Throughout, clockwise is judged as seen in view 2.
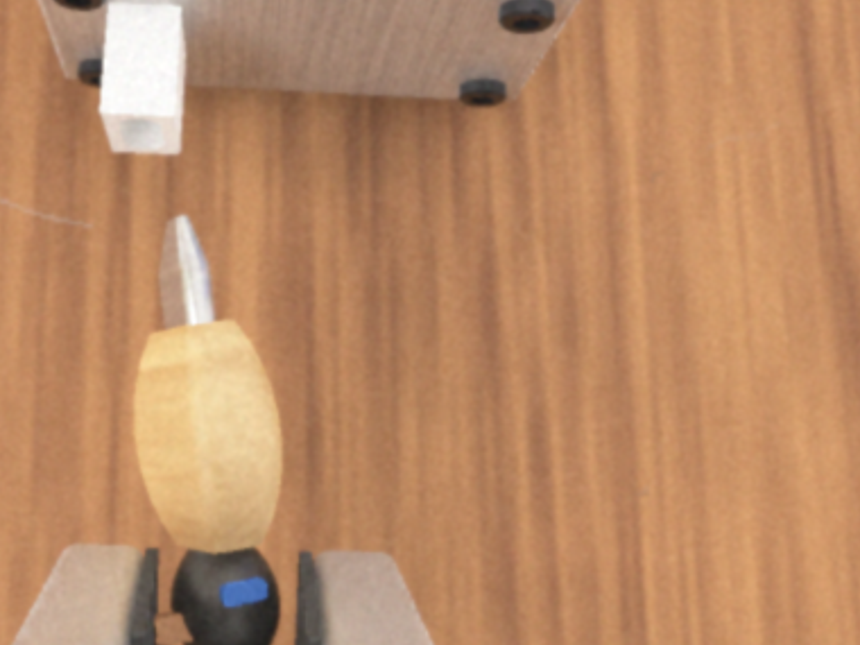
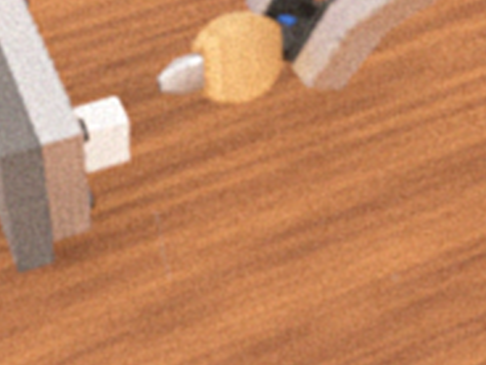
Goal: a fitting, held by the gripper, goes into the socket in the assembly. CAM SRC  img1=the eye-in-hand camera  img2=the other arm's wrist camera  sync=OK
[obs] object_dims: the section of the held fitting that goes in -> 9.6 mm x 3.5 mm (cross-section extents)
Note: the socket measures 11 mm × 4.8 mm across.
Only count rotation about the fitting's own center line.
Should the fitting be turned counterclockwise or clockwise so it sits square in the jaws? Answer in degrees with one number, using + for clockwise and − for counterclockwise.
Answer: 22

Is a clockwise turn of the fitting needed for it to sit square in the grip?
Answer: yes
